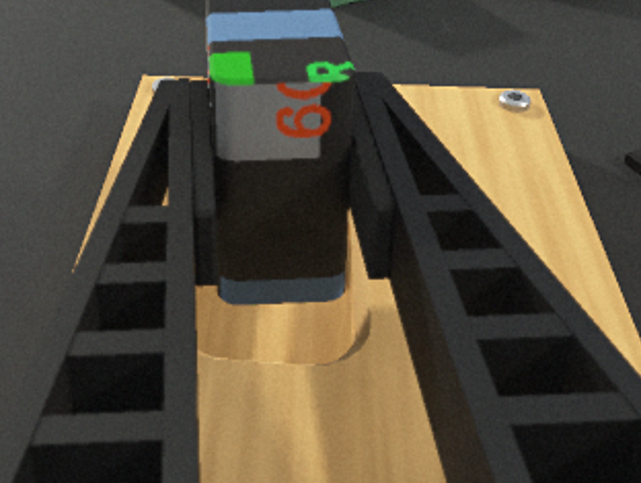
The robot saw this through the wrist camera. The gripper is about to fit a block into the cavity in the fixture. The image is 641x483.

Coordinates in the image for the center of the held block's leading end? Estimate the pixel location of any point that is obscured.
(273, 237)
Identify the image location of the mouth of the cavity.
(272, 262)
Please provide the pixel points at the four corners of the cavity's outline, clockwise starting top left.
(207, 187), (350, 195), (357, 357), (177, 344)
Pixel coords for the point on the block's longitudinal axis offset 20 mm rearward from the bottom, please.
(273, 105)
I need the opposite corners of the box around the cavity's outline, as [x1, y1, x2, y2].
[177, 187, 357, 357]
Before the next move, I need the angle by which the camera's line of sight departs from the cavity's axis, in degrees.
48.5 deg
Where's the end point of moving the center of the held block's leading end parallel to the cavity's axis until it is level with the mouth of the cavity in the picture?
(273, 291)
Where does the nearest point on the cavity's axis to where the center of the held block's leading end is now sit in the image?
(273, 209)
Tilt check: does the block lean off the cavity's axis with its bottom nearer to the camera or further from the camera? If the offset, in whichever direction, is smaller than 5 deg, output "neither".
neither
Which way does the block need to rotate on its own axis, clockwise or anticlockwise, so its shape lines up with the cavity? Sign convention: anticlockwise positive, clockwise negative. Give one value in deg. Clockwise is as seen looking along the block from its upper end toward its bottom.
-8.3
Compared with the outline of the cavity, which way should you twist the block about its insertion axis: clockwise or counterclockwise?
Twist it clockwise.
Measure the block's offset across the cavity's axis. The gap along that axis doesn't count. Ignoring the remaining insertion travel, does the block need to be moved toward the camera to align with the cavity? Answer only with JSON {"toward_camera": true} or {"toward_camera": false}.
{"toward_camera": false}
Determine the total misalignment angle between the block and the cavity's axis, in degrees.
1.0 deg
